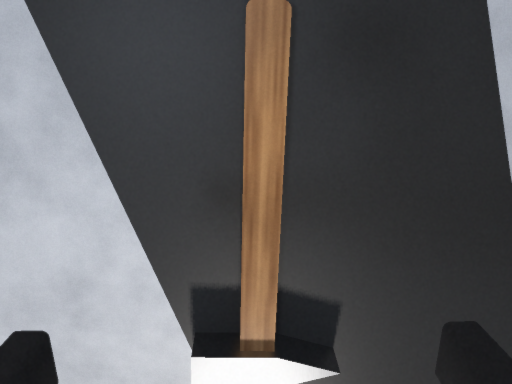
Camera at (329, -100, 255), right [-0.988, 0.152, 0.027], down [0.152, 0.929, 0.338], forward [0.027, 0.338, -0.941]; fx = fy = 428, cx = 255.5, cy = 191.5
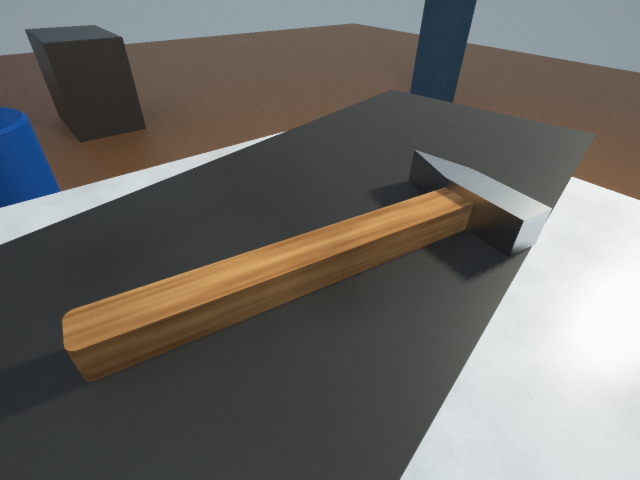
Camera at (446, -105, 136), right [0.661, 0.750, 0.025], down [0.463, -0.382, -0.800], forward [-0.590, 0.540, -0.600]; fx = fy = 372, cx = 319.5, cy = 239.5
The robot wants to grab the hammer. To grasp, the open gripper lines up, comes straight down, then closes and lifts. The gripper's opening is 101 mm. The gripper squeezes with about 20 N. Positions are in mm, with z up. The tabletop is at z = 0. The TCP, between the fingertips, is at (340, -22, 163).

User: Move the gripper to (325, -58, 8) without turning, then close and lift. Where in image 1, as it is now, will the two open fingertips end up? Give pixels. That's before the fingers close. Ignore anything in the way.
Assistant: (174, 113) and (350, 111)

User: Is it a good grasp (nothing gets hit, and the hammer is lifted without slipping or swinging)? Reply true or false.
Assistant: false
